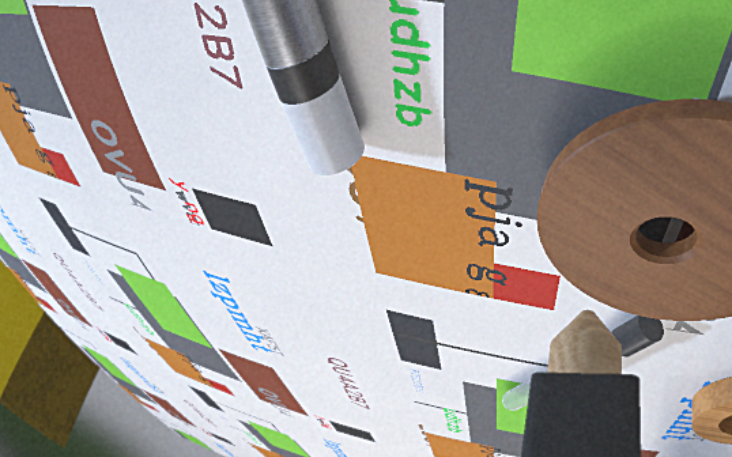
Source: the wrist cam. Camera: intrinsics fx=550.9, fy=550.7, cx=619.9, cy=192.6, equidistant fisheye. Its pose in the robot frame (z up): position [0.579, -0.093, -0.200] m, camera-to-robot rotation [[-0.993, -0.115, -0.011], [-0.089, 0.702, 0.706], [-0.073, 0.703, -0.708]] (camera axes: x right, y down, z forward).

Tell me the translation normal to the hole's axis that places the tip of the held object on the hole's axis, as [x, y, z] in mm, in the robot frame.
[-14.5, 6.5, 0.0]

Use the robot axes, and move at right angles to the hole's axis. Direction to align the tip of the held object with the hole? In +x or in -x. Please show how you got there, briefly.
Move right ≈ 14.1 mm, along [-1.00, -0.06, 0.00]
Move away from the camera ≈ 7.3 mm, along [-0.06, 1.00, 0.00]
x: 14.1 × -1.0 + 7.3 × -0.06 = -14.5 mm
=> -x

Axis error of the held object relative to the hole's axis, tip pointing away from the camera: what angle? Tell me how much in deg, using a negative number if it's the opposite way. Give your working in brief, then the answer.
If it were straight, the held object would be seen about 58° from end-on
It's seen about 55° from end-on
Its back end leans 58 - 55 = 3° towards the camera, so its tip points away from the camera
=> +3

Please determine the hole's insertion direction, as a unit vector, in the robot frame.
[0.00, 0.00, -1.00]

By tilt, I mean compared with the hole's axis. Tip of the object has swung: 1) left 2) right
1

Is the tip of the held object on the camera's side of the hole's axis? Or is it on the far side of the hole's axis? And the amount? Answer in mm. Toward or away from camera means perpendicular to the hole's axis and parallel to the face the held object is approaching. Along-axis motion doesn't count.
Camera's side, 7.3 mm

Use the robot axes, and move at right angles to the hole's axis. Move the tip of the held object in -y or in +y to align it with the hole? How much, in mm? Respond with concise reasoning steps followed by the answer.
Move right ≈ 14.1 mm, along [-1.00, -0.06, 0.00]
Move away from the camera ≈ 7.3 mm, along [-0.06, 1.00, 0.00]
y: 14.1 × -0.06 + 7.3 × 1.0 = 6.5 mm
=> +y, 6.5 mm

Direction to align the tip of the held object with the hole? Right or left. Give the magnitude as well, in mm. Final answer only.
Right, 14.1 mm

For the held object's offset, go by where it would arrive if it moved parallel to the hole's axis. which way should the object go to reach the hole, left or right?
right
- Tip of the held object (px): x=587, y=313
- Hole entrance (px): x=666, y=241
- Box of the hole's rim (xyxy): [635, 220, 697, 260]
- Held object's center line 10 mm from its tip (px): x=585, y=362
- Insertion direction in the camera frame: [0.07, -0.70, 0.71]
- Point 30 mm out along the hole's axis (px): x=662, y=366
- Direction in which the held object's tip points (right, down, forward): [0.01, -0.68, 0.74]
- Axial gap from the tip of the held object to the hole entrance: 24.5 mm
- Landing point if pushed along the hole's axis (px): x=601, y=213
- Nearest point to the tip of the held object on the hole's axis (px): x=663, y=340
